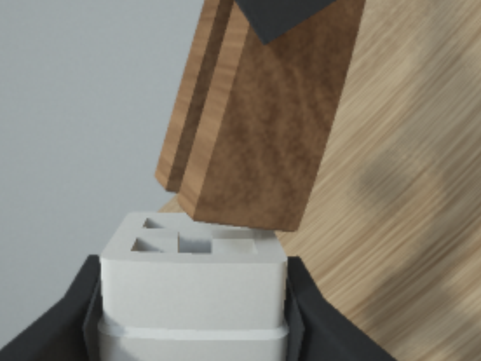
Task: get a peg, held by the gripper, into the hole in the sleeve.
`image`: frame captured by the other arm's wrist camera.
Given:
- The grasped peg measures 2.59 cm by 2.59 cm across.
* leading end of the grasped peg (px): x=221, y=206
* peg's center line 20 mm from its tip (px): x=247, y=123
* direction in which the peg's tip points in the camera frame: [-0.28, 0.96, 0.07]
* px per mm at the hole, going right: 4.3
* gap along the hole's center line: 7 mm
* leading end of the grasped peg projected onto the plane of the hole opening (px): x=220, y=234
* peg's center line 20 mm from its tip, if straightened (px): x=223, y=119
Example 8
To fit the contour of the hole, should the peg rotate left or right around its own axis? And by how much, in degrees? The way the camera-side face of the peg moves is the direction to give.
24 degrees left
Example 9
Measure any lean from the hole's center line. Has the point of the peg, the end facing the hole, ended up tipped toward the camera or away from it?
Away from it
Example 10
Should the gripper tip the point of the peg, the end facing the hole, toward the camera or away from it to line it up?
Toward the camera
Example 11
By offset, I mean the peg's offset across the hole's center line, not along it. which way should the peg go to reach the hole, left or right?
left
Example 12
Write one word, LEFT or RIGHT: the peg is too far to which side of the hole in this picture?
RIGHT
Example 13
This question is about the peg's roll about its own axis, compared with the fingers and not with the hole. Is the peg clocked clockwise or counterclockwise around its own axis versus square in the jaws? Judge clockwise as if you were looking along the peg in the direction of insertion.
counterclockwise
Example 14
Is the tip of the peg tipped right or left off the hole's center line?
left
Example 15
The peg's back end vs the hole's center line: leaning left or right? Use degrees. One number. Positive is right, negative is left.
+16
